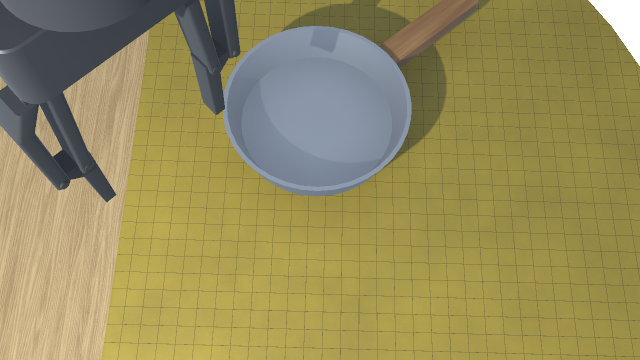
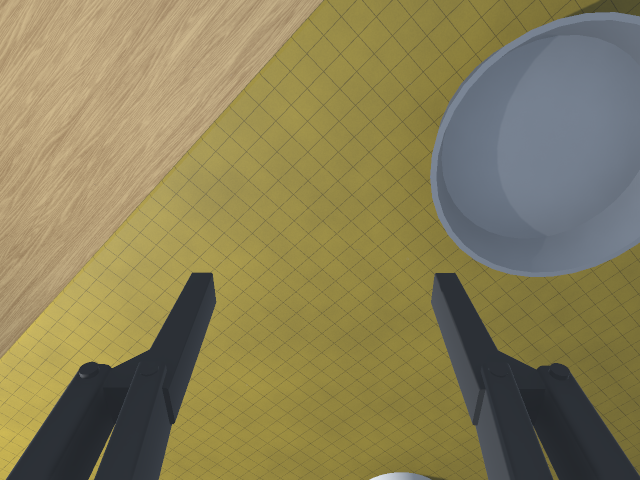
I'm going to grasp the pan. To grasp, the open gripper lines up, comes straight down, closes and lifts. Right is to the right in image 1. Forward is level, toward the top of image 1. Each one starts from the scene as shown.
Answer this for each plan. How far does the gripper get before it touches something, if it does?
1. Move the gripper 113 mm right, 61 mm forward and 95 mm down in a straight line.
All the way
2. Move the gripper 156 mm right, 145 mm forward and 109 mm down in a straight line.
All the way
